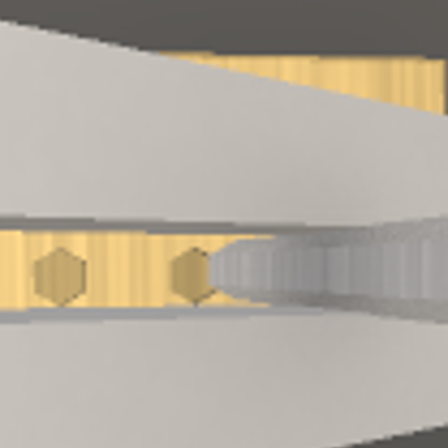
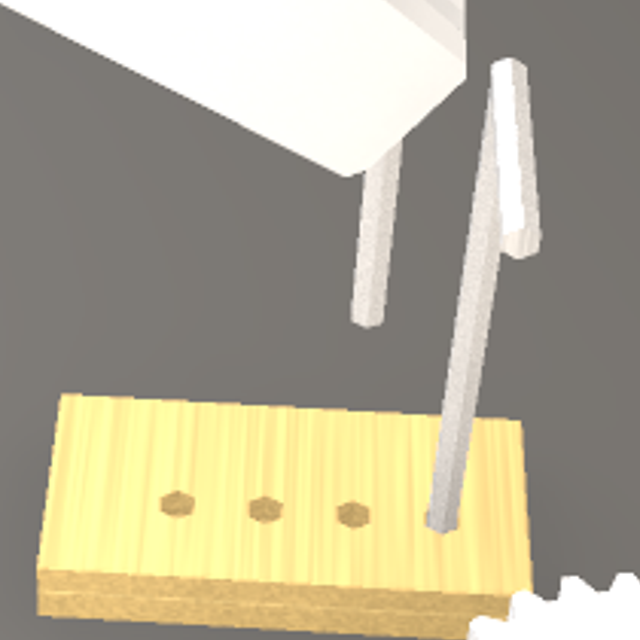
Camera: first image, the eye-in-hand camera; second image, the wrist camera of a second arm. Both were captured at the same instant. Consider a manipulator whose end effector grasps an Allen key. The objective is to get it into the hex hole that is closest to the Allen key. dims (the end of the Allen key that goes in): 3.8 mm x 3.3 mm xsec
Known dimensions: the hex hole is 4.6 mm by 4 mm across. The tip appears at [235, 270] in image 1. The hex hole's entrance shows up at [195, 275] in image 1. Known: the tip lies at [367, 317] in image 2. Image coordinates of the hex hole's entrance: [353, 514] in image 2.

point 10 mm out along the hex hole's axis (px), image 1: [210, 276]
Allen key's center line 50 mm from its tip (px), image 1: [403, 270]
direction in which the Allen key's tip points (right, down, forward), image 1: [-0.27, 0.00, 0.96]
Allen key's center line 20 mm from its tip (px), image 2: [382, 171]
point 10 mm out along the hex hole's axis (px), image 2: [360, 455]
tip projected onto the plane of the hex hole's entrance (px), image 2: [346, 510]
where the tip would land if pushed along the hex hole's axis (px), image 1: [183, 268]
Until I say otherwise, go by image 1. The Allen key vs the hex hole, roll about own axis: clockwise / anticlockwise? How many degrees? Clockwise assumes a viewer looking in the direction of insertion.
clockwise, 0.6 deg
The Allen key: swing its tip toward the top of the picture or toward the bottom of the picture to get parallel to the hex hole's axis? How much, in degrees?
up, 0.3 deg
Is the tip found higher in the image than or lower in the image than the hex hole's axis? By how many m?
higher, 0.001 m
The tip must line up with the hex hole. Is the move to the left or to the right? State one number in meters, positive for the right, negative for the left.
0.001
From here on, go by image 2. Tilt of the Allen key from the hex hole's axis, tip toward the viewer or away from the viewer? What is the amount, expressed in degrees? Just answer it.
toward, 0.3 deg
